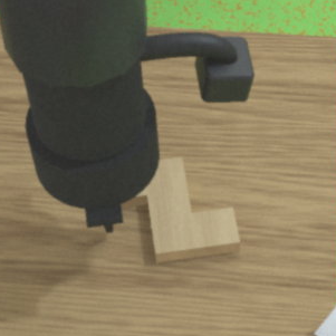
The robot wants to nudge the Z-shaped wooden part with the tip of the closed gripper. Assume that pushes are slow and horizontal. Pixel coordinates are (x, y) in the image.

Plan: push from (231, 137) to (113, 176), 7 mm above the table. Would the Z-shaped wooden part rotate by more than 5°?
Yes.
